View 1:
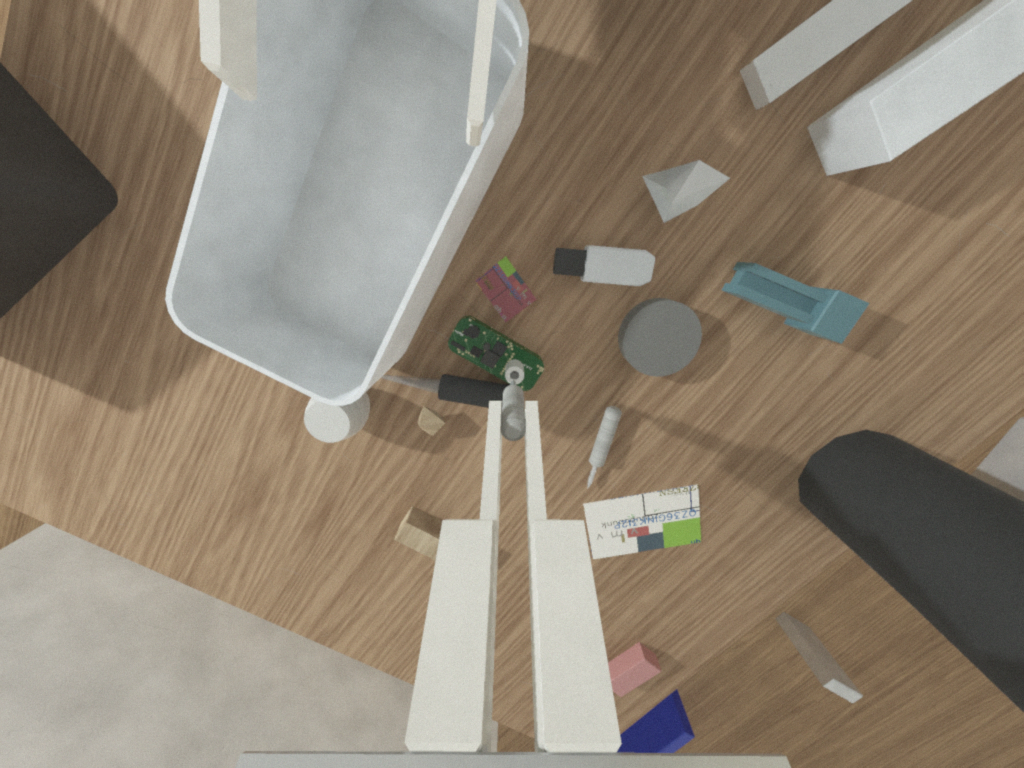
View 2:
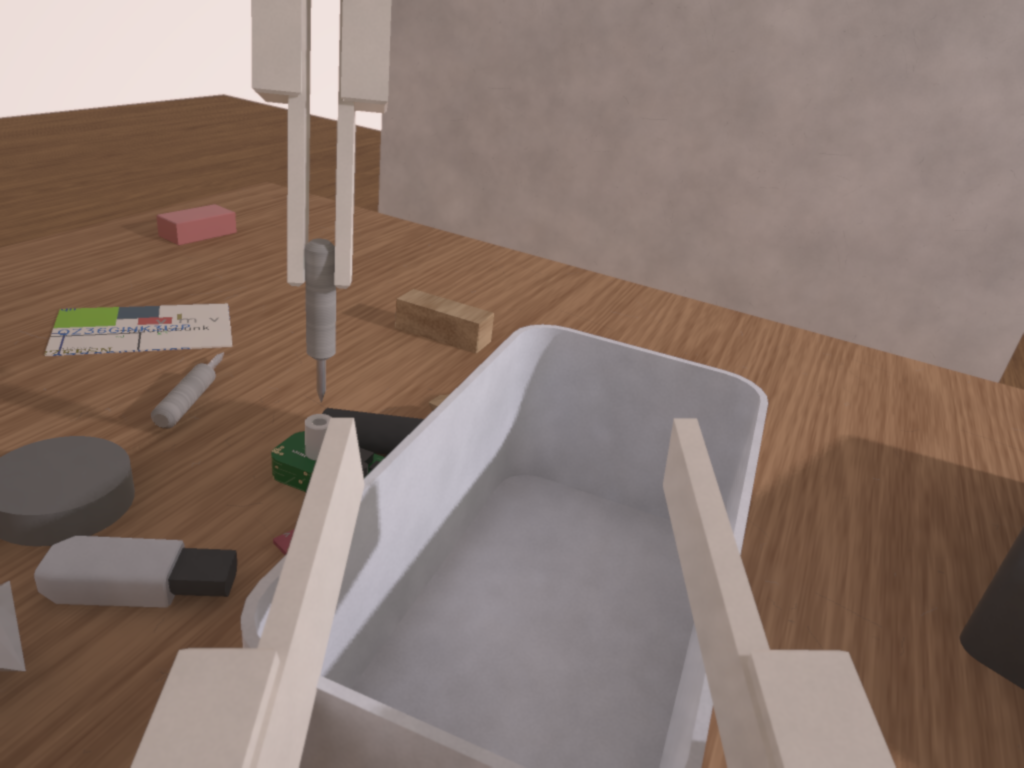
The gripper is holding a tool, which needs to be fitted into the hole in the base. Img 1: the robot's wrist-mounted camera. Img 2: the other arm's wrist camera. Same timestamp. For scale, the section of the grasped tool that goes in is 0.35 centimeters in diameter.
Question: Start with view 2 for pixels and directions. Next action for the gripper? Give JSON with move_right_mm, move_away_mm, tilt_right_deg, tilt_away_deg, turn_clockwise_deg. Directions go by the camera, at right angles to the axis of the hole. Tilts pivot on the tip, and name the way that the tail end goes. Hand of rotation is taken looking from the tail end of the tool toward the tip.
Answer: {"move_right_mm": -0.7, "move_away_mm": -0.1, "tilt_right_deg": 0, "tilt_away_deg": 0, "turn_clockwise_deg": 0}
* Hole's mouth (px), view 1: x=514, y=375
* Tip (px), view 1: x=513, y=380
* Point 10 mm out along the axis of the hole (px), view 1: x=514, y=381
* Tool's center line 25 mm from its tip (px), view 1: x=513, y=396
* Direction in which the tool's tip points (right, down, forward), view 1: [0.00, -0.34, 0.94]
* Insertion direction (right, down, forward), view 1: [0.00, -0.34, 0.94]
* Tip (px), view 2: x=321, y=402
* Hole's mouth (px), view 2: x=319, y=420
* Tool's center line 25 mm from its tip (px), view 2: x=321, y=345
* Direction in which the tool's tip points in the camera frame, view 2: [-0.12, 0.87, 0.48]
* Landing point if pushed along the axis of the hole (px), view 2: x=321, y=420
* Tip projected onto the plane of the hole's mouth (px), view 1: x=513, y=375
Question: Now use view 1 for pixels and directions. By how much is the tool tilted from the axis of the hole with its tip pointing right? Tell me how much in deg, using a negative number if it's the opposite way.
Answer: 0
